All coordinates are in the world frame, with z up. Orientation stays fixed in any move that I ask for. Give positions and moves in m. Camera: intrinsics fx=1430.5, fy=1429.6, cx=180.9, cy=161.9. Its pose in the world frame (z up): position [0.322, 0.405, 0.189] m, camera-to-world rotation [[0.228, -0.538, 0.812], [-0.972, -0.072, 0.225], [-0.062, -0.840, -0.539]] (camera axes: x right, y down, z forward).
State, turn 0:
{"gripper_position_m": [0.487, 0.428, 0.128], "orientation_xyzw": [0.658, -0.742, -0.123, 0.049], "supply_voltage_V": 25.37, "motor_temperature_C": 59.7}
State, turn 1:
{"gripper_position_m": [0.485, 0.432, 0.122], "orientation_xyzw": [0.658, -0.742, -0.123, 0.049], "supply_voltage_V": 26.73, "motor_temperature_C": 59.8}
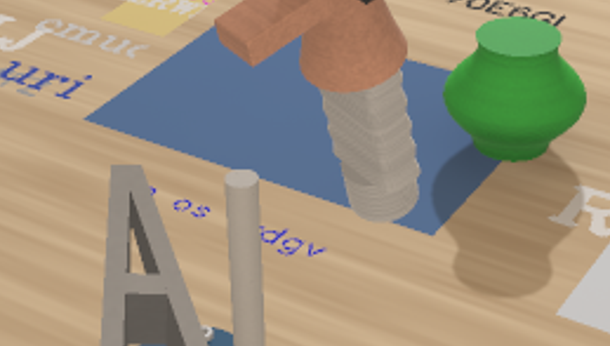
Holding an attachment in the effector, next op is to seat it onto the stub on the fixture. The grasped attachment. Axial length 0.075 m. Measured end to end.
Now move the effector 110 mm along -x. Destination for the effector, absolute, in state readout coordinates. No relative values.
[0.375, 0.432, 0.122]

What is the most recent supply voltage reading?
26.73 V

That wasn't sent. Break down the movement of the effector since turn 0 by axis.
[-0.002, 0.004, -0.006]
